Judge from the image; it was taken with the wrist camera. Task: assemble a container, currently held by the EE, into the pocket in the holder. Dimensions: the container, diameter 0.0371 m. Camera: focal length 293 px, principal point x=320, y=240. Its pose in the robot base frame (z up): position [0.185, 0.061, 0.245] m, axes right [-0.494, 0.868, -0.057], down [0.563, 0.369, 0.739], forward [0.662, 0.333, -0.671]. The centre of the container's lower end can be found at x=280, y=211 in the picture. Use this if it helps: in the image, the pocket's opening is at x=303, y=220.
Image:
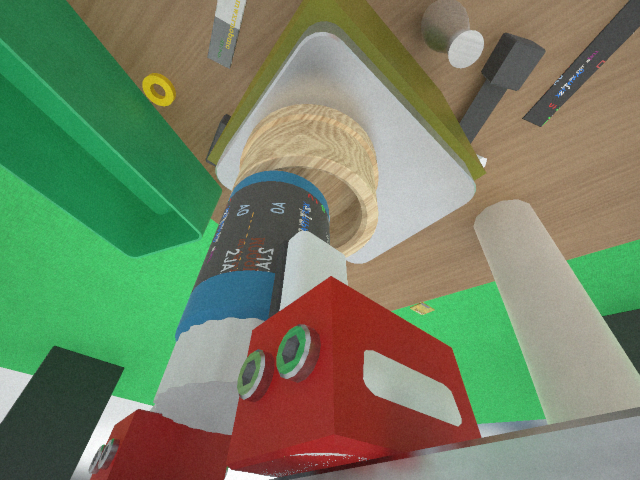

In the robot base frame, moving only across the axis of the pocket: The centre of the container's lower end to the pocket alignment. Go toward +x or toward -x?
+x

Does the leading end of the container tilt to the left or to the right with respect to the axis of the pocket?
Left

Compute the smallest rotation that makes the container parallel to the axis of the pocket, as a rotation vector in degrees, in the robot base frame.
[0, 5, 0]

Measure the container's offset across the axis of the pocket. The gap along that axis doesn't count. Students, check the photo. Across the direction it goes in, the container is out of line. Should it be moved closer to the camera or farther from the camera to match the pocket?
Farther

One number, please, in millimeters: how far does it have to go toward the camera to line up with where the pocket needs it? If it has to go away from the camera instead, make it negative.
-6.0 mm

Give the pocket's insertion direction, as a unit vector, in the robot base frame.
[0.00, 0.00, -1.00]

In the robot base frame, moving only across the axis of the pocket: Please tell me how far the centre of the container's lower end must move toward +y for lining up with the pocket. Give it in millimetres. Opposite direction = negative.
11.0

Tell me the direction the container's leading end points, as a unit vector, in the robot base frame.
[0.09, 0.00, -1.00]

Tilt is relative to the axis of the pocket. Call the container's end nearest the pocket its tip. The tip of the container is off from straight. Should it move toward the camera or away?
toward

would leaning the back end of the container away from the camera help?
yes

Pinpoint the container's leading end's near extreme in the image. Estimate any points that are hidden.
x=285, y=173

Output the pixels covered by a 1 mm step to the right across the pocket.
2.5

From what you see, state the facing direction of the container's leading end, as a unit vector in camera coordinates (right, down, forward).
[0.01, -0.69, 0.73]

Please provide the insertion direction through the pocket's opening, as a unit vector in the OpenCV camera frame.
[0.06, -0.74, 0.67]

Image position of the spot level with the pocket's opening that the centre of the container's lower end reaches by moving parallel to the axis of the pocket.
x=281, y=204

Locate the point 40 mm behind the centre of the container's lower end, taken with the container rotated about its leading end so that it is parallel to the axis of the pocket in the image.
x=259, y=305
